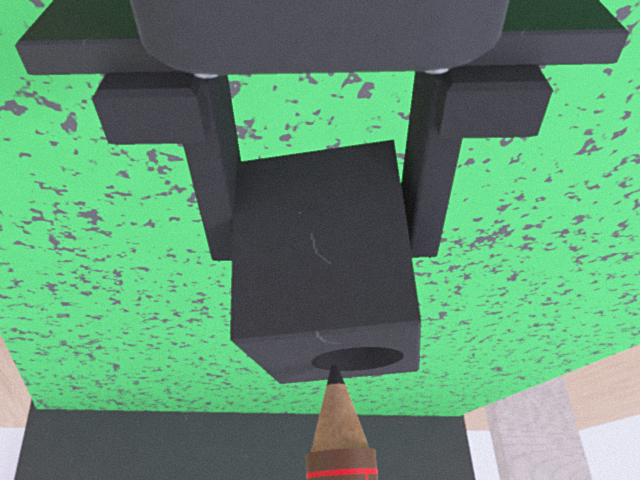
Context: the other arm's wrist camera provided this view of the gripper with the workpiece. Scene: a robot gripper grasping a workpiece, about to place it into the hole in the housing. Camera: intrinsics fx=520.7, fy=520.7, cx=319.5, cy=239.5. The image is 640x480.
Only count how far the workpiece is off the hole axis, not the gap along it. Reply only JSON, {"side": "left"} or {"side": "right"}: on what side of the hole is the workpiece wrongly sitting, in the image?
{"side": "left"}
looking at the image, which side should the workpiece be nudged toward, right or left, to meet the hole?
right
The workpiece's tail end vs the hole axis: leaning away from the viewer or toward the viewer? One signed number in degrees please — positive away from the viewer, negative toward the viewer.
0
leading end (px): x=334, y=365
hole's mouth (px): x=357, y=359
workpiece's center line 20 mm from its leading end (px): x=341, y=463
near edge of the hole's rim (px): x=357, y=347
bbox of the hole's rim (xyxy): [310, 346, 403, 371]
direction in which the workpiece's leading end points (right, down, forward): [-0.06, -0.89, 0.46]
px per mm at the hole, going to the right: 4.5
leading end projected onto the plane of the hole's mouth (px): x=334, y=362
